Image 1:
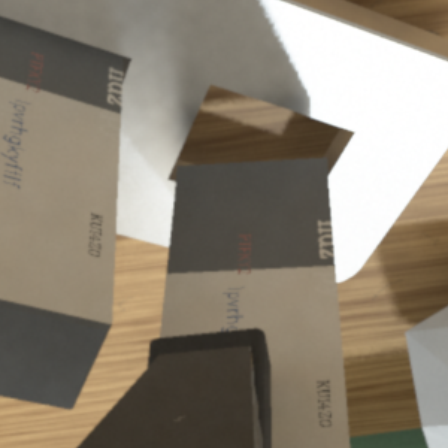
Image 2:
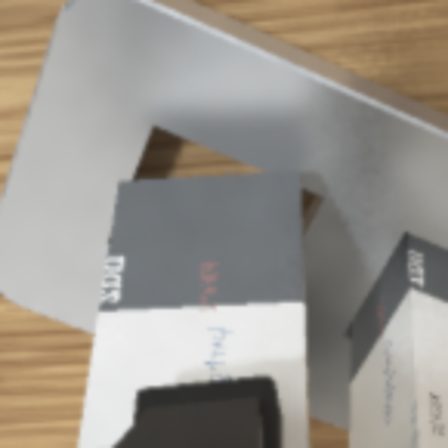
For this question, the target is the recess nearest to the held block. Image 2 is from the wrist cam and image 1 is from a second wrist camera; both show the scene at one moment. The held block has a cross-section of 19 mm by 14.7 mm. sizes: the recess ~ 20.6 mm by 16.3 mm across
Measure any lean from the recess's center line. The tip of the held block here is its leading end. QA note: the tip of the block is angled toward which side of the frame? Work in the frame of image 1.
Right
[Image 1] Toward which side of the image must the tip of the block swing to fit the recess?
Left
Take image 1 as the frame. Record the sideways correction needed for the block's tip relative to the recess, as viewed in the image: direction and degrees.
Left, 3°
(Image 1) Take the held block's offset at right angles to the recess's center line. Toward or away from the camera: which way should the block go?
Toward the camera
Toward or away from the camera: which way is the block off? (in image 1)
Away from the camera
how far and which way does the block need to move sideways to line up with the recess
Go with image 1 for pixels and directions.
1.2 mm right
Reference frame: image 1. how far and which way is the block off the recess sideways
1.2 mm left
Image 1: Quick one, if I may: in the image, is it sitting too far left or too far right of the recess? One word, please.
left
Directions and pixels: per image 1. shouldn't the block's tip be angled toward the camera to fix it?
yes
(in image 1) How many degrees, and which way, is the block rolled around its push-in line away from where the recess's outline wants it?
27° counterclockwise.
